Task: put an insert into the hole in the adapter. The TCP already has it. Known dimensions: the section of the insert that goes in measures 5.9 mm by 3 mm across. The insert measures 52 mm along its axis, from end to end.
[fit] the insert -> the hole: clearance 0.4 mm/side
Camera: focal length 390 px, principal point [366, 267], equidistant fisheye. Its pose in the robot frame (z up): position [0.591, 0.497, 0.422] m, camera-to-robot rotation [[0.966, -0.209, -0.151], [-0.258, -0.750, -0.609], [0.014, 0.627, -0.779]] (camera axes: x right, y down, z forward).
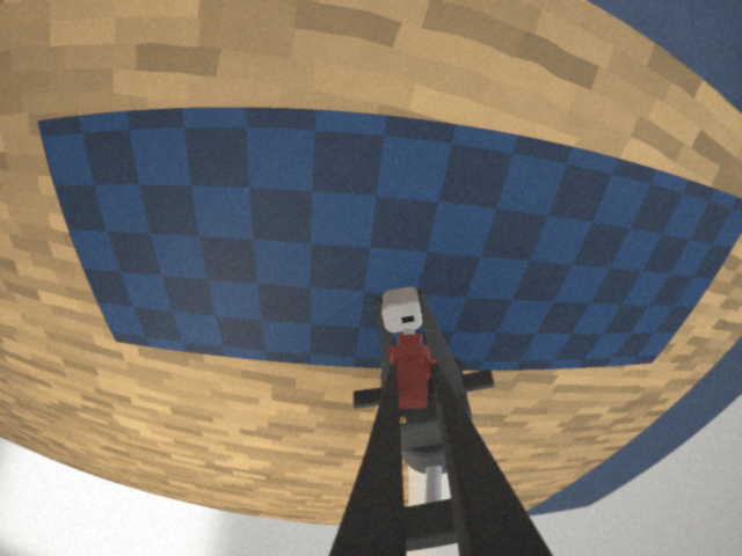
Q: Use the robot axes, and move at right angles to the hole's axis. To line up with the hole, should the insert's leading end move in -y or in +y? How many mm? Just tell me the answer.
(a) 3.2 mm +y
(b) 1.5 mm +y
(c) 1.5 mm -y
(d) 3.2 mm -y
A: b
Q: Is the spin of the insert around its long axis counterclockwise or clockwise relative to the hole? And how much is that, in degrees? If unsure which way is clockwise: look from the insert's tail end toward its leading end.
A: Can't tell exactly from this view: probably between 14 degrees clockwise and 14 degrees counterclockwise. I'd look again from closer, or from another side.
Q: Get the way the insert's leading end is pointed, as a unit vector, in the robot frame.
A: [0.00, -0.31, -0.95]
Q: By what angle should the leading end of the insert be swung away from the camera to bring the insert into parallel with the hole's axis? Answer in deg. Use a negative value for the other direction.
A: 0
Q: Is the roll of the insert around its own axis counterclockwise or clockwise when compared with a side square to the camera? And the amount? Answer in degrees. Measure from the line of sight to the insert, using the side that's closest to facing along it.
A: Hard to tell from this view: probably between 11 degrees clockwise and 17 degrees counterclockwise. A closer look or another angle would help.
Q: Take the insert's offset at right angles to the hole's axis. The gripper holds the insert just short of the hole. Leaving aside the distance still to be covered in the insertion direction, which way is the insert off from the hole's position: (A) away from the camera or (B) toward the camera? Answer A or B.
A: A
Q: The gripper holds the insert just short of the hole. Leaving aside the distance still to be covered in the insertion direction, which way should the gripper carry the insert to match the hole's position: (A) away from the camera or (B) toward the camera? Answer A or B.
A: B
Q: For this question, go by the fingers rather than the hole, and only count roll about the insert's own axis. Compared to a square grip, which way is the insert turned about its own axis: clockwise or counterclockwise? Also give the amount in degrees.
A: Hard to tell from this view: probably between 20 degrees clockwise and 8 degrees counterclockwise. I'd look again from closer, or from another side.
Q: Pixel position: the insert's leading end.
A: [408, 331]
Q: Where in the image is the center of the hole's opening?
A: [407, 319]
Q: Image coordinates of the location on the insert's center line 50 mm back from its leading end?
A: [412, 396]
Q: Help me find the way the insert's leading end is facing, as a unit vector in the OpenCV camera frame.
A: [0.07, -0.37, 0.93]
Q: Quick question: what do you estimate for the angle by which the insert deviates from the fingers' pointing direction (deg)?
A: 4 degrees
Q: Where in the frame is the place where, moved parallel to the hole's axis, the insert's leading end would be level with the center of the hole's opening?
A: [408, 322]
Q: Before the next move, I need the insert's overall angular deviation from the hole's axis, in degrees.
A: 0 degrees
